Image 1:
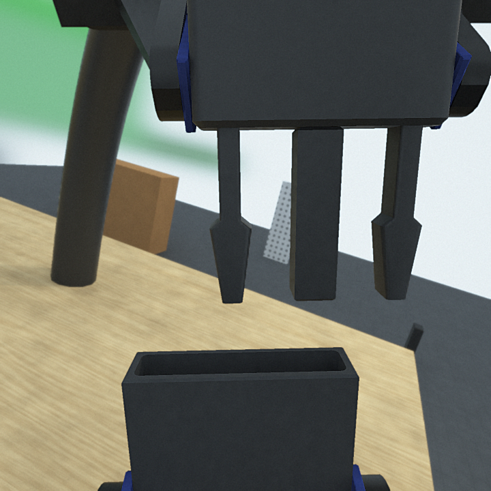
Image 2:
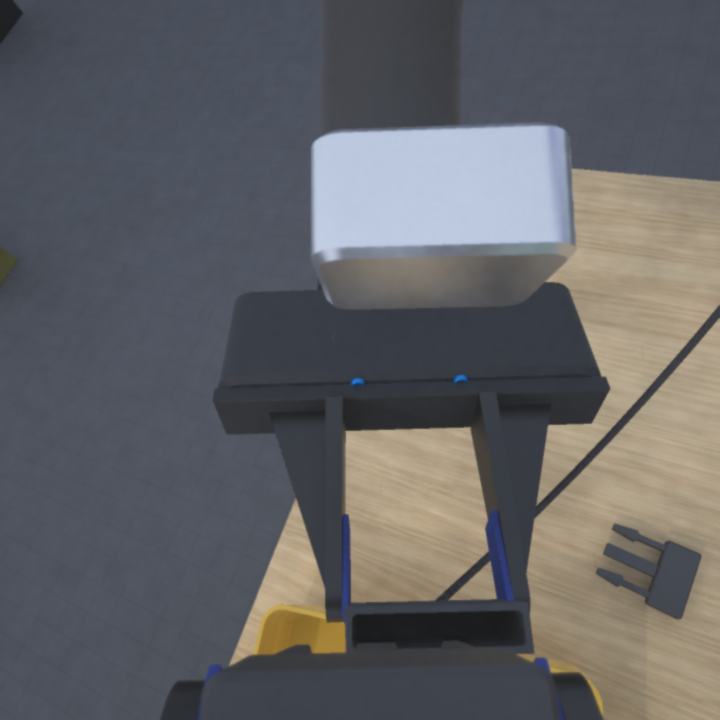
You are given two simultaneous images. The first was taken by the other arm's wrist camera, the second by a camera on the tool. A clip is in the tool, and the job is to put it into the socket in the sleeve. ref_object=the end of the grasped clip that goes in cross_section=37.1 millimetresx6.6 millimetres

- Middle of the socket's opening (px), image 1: x=240, y=362
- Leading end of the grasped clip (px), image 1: x=311, y=295
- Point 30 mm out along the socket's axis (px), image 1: x=237, y=198
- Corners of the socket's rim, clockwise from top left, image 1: x=142, y=354, x=337, y=350, x=348, y=370, x=132, y=375
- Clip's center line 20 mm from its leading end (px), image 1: x=314, y=187
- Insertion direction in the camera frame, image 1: [0.01, 0.97, 0.25]
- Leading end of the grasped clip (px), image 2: x=376, y=661
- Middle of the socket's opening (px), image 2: x=438, y=629
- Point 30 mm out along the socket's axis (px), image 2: x=457, y=643
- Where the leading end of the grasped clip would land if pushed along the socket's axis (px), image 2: x=376, y=654
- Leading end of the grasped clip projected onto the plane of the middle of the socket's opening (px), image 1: x=309, y=348
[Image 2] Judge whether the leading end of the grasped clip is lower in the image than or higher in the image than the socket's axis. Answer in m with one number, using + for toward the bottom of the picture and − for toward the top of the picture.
+0.0049
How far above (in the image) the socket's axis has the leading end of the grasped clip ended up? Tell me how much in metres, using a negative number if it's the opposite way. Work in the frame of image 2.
-0.0049
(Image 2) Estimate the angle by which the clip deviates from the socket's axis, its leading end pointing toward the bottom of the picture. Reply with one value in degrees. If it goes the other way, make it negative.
0
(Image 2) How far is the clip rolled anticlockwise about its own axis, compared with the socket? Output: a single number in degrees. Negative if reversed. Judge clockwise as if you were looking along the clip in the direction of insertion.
0
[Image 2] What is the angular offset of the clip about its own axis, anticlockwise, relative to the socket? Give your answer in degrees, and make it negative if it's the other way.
0
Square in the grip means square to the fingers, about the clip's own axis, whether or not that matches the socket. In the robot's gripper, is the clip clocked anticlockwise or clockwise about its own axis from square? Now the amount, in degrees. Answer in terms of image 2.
0°
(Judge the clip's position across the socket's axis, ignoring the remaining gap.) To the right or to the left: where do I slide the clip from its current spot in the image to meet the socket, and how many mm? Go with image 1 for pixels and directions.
To the left, 13.0 mm
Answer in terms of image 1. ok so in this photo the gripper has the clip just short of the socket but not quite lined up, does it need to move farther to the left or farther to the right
farther to the left
